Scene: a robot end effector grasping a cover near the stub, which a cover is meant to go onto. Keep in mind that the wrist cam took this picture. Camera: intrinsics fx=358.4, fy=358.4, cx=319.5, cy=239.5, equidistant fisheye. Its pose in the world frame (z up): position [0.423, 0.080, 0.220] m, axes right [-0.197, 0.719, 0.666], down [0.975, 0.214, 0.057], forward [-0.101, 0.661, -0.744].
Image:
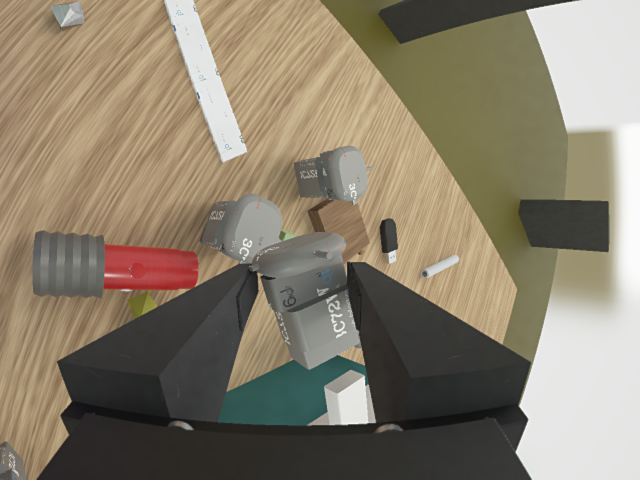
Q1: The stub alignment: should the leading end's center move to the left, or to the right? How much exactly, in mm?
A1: Right, 7.4 mm

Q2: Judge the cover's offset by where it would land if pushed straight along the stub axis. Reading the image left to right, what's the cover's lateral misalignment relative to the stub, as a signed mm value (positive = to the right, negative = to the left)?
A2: -7.4 mm

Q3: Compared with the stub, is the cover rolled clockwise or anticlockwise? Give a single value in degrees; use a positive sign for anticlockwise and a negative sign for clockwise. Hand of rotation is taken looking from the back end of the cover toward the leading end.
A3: -11

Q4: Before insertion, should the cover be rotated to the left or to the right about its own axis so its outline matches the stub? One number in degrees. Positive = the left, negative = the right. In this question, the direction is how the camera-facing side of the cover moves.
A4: -11

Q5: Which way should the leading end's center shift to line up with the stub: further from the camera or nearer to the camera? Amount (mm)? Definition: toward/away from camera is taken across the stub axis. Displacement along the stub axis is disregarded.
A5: Further, 7.2 mm

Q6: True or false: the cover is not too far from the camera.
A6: True

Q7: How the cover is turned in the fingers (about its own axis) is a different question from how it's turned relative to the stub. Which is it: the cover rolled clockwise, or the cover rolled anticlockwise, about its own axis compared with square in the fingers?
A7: Anticlockwise

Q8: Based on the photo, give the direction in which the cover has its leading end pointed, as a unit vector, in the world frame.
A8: [0.86, 0.50, 0.08]

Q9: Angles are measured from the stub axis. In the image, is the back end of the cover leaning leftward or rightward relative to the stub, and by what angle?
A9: Leftward, 7°

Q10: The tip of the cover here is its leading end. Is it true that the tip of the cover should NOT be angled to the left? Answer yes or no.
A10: no

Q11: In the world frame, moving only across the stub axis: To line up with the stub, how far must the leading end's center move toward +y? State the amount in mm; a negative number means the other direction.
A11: 9.3

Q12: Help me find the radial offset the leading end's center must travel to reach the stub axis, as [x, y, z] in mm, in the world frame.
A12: [-4.3, 9.3, -0.6]

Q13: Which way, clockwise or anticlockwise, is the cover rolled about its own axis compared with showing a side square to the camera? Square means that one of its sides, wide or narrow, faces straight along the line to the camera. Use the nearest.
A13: Anticlockwise

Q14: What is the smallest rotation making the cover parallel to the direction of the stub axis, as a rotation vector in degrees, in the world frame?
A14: [-2, 4, -5]
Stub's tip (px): (344, 381)
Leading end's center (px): (325, 350)
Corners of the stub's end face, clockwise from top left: (323, 386), (350, 369), (365, 375), (337, 393)
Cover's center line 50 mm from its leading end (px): (296, 247)
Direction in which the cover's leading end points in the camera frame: [0.24, 0.95, 0.18]
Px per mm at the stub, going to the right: 2.0
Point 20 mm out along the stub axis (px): (340, 347)
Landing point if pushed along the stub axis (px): (330, 391)
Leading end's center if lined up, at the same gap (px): (339, 341)
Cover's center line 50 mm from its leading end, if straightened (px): (310, 244)
